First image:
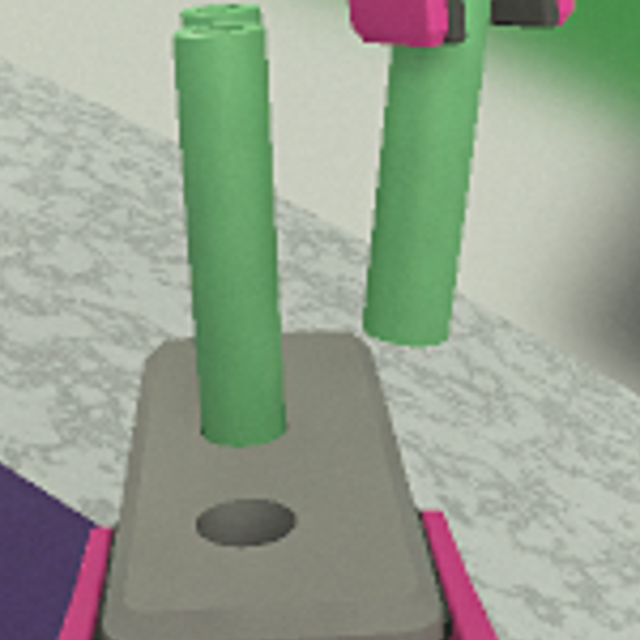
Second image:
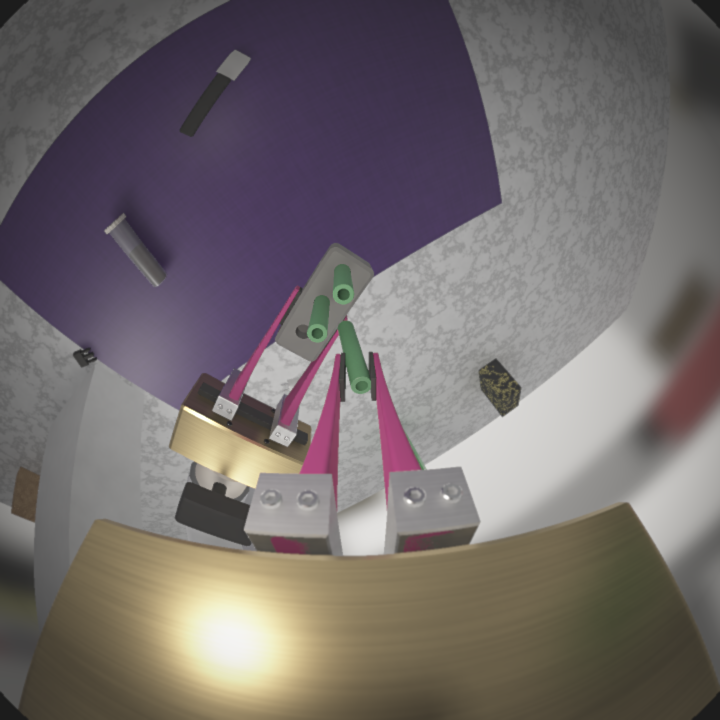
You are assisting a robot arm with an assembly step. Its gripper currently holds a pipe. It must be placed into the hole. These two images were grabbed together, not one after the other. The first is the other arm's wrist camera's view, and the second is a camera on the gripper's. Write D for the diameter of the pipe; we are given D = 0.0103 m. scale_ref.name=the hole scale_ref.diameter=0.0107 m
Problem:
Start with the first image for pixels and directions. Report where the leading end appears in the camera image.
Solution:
[405, 331]
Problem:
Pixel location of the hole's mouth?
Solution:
[246, 522]
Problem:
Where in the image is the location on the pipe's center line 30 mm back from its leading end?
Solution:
[435, 78]
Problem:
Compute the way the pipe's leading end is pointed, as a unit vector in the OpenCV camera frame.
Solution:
[-0.07, 0.86, 0.50]
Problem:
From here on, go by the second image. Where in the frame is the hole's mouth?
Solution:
[303, 331]
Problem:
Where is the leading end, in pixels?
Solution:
[345, 327]
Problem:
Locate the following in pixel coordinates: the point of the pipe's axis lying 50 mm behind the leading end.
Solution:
[358, 374]
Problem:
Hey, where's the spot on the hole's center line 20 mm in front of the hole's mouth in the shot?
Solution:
[300, 344]
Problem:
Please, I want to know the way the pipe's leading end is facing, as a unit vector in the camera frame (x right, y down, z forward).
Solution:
[-0.16, -0.55, 0.82]
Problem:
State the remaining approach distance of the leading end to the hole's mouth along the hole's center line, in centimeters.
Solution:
1.24 cm
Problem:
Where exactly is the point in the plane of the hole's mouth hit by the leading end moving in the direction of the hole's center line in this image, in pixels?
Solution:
[345, 320]
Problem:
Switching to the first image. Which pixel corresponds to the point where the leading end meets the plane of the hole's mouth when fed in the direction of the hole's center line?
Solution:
[405, 427]
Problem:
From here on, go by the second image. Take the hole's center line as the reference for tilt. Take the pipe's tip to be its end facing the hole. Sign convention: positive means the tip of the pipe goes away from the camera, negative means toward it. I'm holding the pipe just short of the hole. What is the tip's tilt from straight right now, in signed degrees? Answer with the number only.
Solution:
-3
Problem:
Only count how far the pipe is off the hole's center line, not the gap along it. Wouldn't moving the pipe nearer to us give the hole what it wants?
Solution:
No
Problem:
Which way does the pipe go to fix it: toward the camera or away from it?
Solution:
Away from the camera, 11.2 mm.
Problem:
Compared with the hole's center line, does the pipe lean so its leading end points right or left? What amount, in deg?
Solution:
Left, 6°
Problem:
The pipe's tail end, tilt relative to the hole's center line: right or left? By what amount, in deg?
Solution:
Right, 6°
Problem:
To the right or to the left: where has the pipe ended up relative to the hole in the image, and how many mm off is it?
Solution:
To the right, 27.2 mm
